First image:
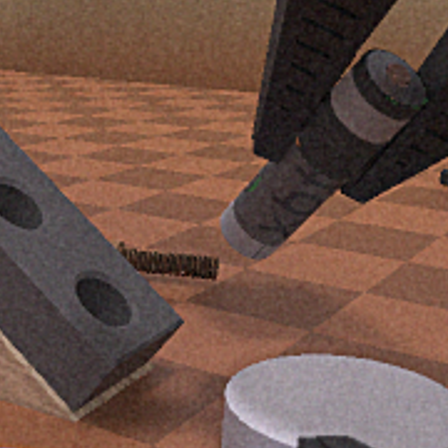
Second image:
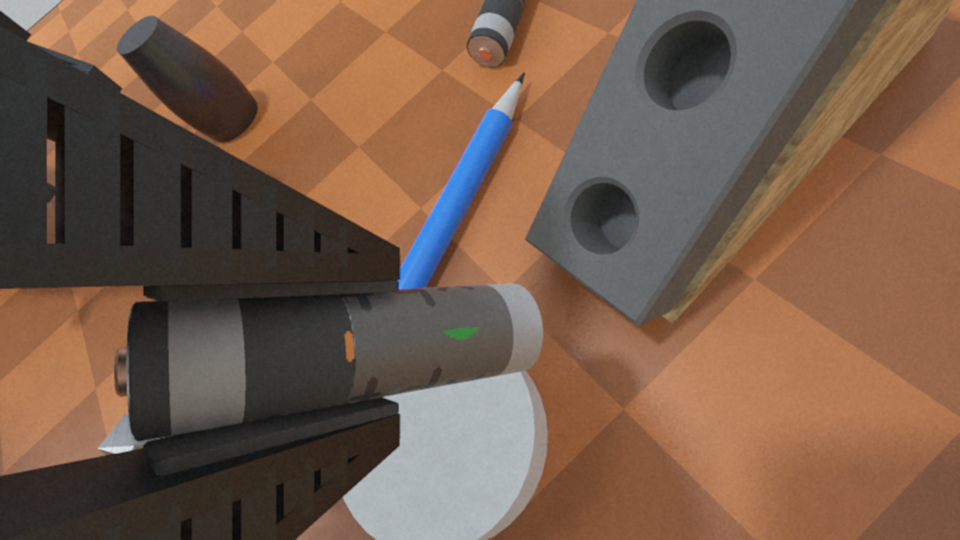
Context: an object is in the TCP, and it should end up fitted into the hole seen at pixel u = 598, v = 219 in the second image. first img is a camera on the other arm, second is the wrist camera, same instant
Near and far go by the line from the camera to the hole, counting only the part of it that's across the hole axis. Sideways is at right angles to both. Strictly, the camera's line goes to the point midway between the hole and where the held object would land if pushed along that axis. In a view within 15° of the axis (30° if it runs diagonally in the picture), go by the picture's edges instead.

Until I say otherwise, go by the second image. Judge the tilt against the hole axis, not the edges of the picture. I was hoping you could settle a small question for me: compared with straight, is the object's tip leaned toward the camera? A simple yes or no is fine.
Yes

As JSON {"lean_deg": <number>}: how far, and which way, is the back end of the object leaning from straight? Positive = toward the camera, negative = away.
{"lean_deg": -13}

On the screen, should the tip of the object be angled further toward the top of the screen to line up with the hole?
Yes

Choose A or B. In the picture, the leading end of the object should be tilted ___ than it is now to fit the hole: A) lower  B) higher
B

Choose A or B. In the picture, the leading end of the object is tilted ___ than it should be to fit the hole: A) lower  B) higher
A

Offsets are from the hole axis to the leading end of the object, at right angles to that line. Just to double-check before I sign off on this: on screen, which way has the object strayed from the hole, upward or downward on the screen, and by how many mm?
Downward, 16.7 mm
